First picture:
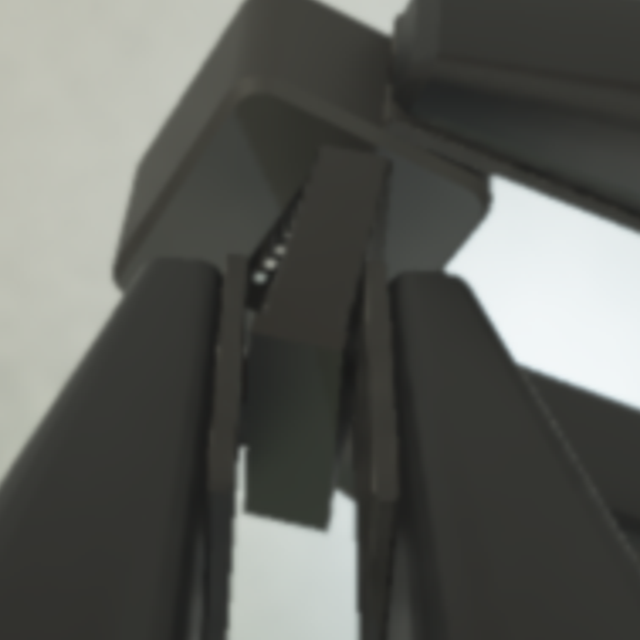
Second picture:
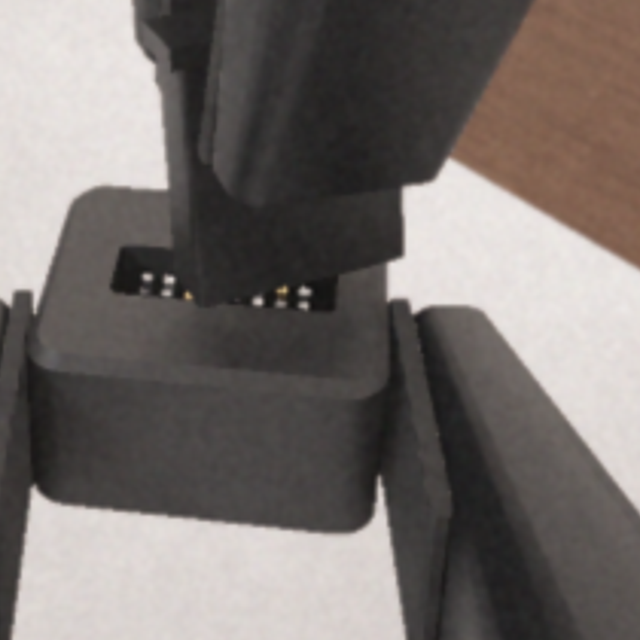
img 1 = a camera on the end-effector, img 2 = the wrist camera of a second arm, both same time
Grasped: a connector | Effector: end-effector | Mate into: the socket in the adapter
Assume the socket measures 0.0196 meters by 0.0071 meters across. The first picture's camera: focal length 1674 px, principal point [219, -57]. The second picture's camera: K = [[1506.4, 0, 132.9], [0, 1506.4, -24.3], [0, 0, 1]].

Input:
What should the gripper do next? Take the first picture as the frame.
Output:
Swing the connector's tail end 9 deg to the right and 2 deg nearer to the camera, pivoting on its leading end. Turn it 26 deg clockwise, as seen from its tail end. Move the connector 3.9 mm to the left and 4.4 mm further from the camera. Then slide it straight in.
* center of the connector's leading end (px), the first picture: [349, 232]
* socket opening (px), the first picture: [304, 244]
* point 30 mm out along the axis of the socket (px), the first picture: [278, 508]
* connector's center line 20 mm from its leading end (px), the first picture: [299, 402]
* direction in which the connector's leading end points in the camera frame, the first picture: [0.26, -0.52, 0.81]
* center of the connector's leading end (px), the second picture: [290, 267]
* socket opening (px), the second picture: [224, 277]
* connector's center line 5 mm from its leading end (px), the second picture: [287, 215]
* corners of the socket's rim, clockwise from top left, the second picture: [120, 243], [338, 262], [336, 313], [108, 293]
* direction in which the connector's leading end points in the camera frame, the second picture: [0.08, 0.94, 0.33]
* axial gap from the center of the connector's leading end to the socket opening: 2.9 mm
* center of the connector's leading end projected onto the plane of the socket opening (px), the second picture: [288, 294]
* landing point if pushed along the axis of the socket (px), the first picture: [351, 210]
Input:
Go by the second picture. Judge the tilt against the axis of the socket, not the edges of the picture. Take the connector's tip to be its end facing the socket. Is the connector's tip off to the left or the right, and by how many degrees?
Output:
The right, 5°
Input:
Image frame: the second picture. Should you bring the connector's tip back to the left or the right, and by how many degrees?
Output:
The left, 5°
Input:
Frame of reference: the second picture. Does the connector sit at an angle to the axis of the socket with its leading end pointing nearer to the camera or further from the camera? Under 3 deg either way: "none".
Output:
nearer
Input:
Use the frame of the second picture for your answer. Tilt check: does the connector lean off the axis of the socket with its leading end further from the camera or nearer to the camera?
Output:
nearer
